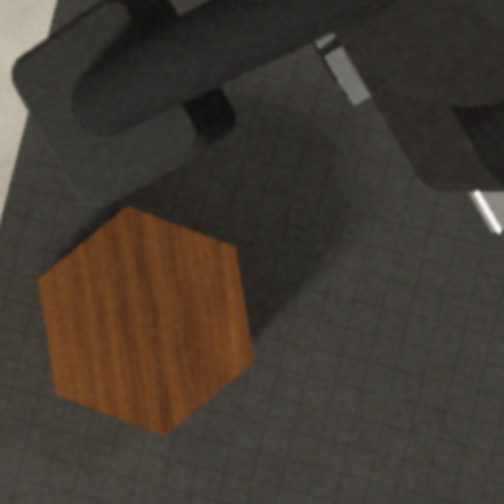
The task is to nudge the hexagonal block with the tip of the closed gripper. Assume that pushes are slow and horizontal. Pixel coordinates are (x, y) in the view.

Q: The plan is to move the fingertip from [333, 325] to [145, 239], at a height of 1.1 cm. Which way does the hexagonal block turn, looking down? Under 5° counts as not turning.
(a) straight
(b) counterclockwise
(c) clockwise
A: b
